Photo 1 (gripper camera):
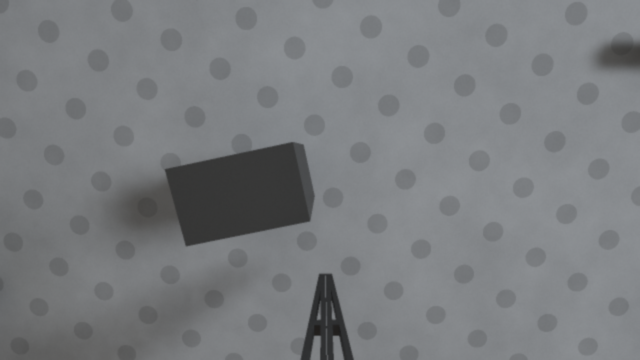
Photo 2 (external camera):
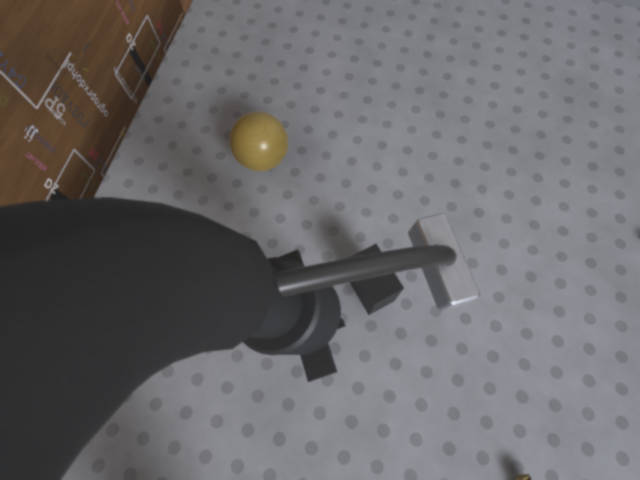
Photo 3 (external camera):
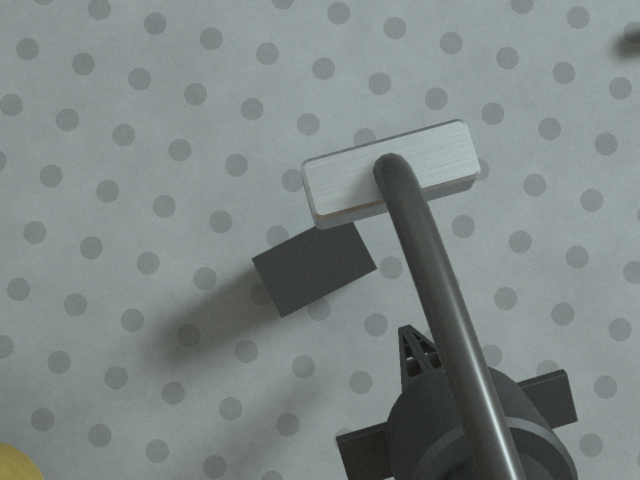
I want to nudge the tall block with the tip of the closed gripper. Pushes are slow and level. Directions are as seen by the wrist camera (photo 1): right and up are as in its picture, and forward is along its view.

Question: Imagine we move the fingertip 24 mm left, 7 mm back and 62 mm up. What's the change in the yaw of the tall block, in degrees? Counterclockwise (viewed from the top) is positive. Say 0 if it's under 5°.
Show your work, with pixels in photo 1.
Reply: The push goes from (325, 277) to (277, 156).
In photo 1, it goes mostly up.
The center of mass is at (256, 185). Projected to the push's height, it's at (251, 188).
The push's line passes right of the center of mass.
Pushing up, right of the center of mass, turns it counterclockwise.
Answer: 44
